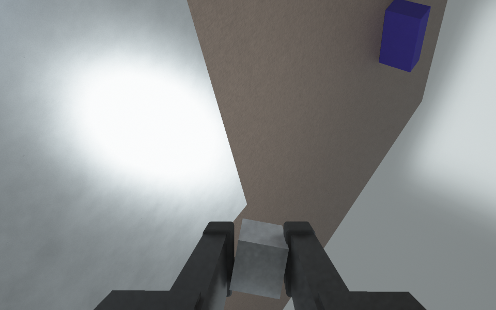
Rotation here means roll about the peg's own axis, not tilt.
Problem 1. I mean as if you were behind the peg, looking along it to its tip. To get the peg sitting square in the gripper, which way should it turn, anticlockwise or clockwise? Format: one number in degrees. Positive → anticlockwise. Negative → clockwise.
10.5

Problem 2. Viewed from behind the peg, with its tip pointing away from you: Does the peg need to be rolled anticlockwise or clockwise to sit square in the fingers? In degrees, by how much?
Anticlockwise, 10.5°

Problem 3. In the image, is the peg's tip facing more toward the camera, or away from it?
Away

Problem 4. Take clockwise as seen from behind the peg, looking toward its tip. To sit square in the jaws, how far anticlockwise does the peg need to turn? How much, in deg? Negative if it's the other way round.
10.5
